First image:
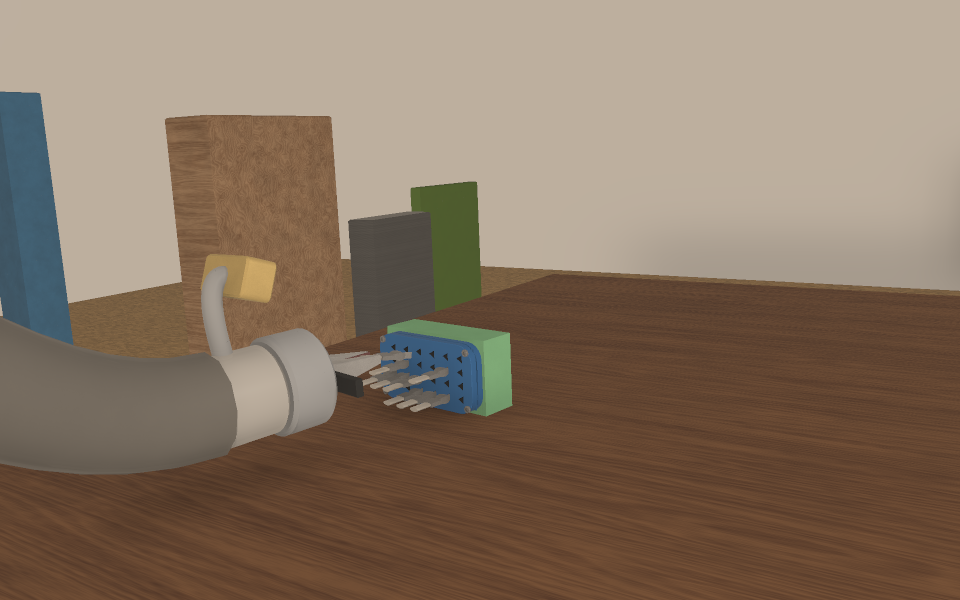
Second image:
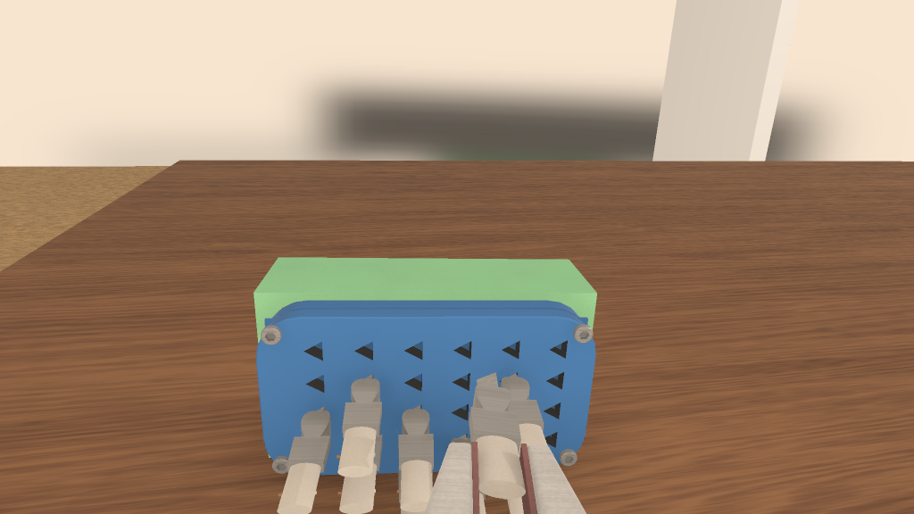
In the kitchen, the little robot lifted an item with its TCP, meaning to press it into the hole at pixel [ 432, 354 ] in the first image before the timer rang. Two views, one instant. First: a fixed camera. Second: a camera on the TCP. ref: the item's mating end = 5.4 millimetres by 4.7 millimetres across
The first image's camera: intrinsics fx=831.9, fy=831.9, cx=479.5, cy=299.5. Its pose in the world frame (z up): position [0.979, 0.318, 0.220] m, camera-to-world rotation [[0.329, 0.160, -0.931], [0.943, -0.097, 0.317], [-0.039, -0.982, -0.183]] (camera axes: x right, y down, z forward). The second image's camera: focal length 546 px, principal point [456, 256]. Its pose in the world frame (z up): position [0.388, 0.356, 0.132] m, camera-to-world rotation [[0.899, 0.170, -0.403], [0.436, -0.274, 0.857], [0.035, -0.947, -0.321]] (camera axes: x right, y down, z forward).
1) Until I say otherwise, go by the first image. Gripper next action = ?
Swing the item's rear end 10° toward the bottom of the picture and 2° toward the viewer, pivoting on its tip. Turn it 6° anticlockwise, as seen from its rear end. Move the item 5 mm toward the bottom of the picture and 5 mm away from the viewer. Then push it straight in.
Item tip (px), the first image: [410, 354]
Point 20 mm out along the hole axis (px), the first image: [415, 359]
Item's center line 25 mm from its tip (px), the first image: [385, 356]
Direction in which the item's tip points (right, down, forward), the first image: [0.71, -0.01, 0.70]
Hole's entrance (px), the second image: [465, 350]
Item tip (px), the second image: [488, 380]
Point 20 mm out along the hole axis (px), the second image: [472, 384]
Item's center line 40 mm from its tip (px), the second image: [499, 465]
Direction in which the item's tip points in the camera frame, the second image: [0.01, -0.18, 0.98]
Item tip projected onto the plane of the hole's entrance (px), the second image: [476, 331]
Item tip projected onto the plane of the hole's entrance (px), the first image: [434, 347]

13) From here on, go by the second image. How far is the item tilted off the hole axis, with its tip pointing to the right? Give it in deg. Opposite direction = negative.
+3

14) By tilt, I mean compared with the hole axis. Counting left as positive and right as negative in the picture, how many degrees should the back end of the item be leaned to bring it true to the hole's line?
-3°
